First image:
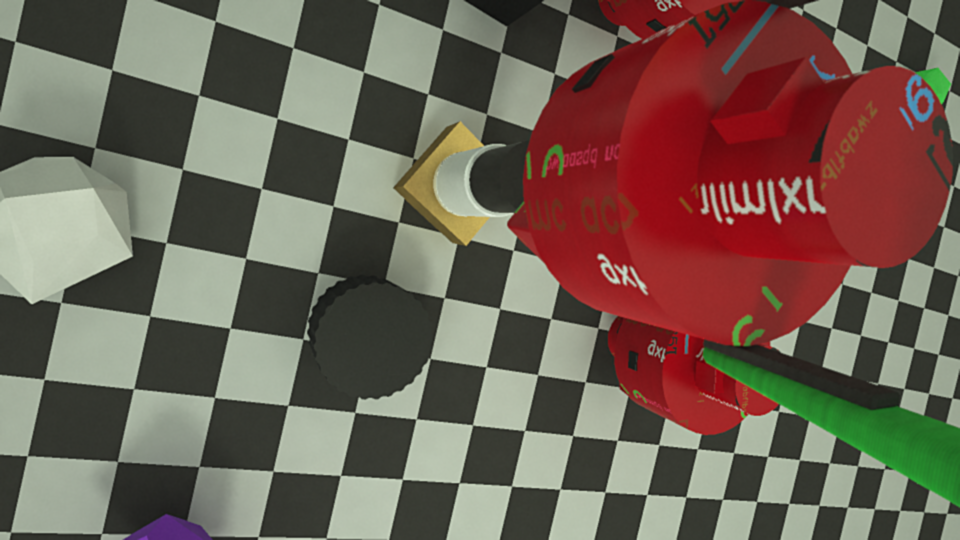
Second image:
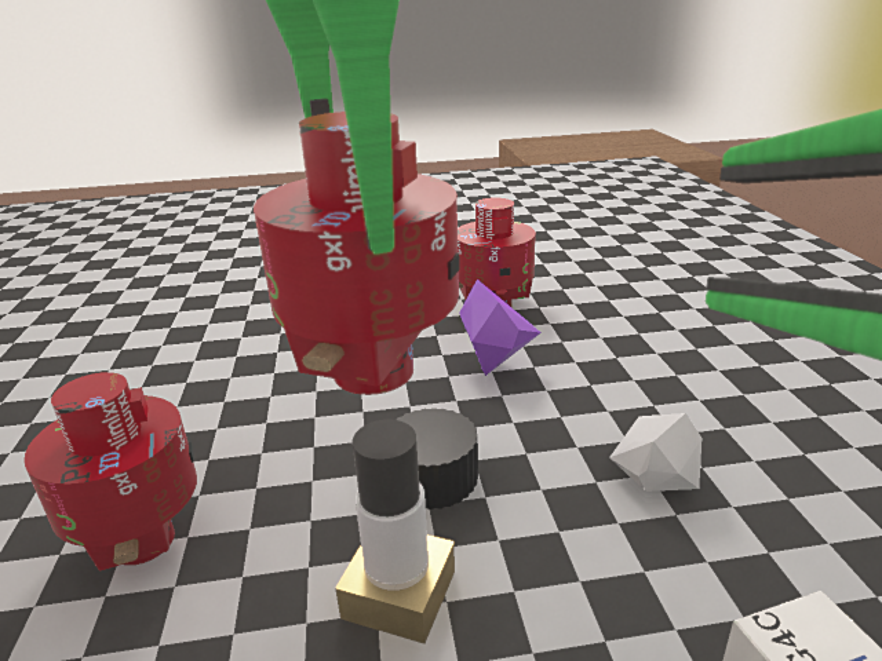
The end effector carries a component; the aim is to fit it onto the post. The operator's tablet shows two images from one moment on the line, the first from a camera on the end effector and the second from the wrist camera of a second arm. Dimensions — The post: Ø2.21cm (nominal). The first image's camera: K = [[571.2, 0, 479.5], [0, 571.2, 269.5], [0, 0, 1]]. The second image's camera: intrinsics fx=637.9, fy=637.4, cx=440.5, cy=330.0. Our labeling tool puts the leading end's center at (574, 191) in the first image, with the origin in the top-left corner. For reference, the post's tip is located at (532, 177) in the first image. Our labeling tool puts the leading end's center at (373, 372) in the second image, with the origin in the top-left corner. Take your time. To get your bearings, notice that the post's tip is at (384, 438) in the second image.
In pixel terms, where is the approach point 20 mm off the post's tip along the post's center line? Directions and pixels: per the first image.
(566, 173)

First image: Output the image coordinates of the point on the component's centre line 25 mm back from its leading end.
(631, 187)

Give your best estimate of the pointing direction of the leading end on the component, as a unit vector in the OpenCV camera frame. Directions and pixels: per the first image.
[-0.37, -0.09, 0.92]

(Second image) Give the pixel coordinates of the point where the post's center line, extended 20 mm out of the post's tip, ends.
(379, 389)

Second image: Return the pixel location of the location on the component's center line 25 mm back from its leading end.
(367, 305)

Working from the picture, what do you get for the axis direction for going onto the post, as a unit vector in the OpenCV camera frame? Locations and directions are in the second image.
[0.04, 0.88, 0.47]

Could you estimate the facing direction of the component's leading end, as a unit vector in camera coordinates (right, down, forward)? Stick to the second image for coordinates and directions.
[0.03, 0.88, 0.48]

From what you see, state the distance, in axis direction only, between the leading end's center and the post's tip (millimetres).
24.0

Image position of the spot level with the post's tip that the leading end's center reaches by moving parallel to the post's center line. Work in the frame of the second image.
(379, 430)

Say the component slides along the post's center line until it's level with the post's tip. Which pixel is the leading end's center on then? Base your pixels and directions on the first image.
(532, 193)

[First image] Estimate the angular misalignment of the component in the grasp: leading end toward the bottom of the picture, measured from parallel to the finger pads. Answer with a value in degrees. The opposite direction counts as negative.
4

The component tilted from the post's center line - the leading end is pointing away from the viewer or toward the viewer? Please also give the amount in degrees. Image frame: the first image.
0°

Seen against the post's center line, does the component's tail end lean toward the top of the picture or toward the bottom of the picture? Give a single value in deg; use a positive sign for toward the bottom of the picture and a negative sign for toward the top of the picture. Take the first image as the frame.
-1

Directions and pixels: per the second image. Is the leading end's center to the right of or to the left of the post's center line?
Left
